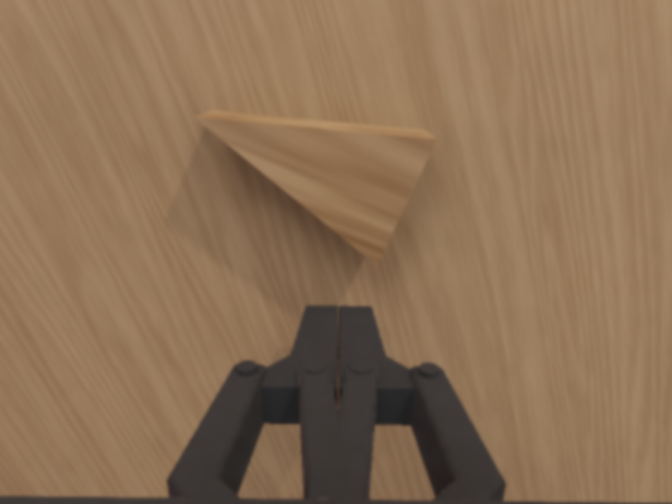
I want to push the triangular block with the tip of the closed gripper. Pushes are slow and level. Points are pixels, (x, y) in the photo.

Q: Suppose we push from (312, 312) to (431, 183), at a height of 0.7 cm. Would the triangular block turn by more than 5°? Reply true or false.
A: true
